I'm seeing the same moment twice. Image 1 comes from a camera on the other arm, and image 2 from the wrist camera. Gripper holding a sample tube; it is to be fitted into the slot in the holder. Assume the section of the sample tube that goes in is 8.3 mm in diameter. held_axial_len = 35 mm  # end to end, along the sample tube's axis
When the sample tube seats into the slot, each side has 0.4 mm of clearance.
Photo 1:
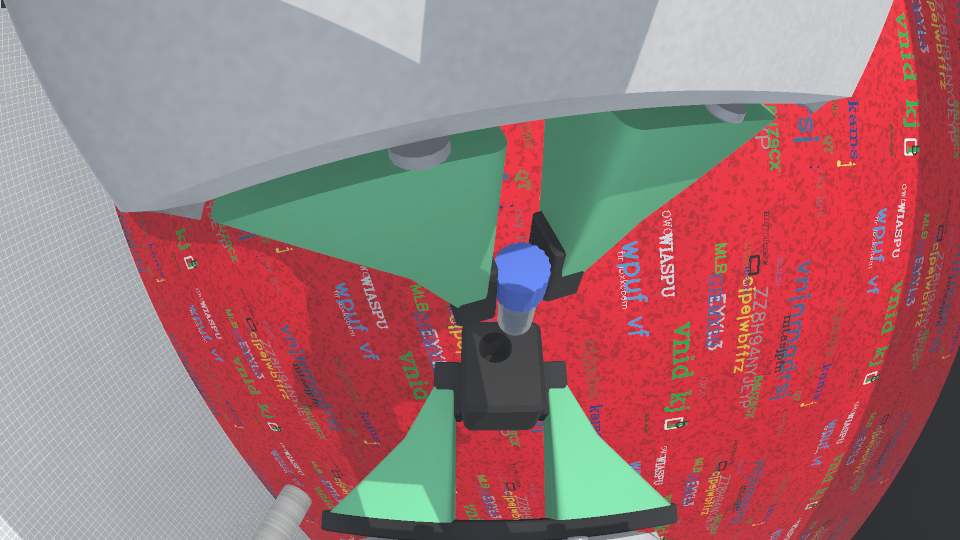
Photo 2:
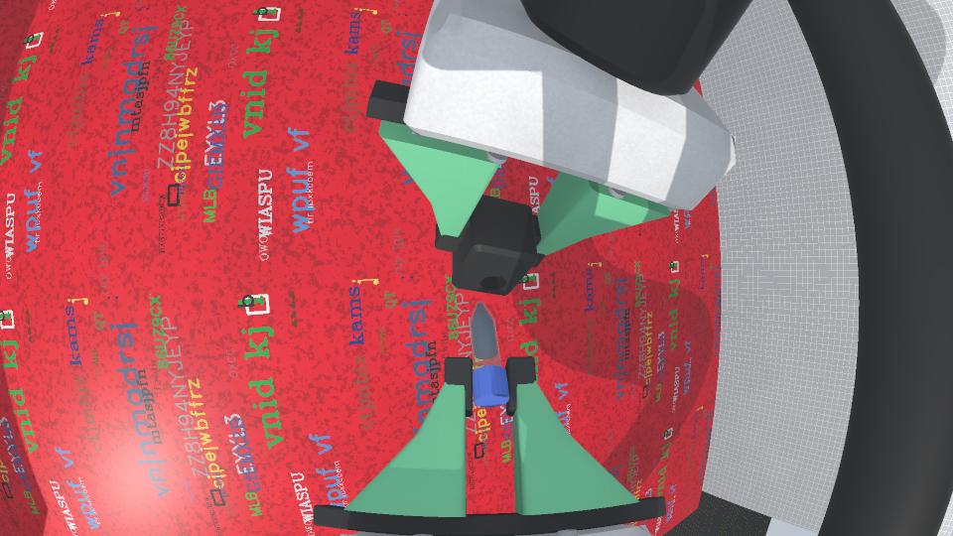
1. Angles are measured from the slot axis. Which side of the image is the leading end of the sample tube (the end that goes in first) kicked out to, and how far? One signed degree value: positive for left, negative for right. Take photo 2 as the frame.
5°

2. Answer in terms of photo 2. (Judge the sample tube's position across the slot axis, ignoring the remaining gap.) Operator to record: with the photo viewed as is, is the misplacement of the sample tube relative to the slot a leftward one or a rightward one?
Leftward

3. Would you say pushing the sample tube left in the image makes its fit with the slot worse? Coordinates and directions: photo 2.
Yes

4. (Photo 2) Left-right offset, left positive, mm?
5 mm

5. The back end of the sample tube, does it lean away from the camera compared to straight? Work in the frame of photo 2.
No

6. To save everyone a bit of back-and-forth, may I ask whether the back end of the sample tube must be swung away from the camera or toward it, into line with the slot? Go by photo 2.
Away

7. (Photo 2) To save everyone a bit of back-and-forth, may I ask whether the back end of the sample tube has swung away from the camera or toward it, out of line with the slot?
Toward
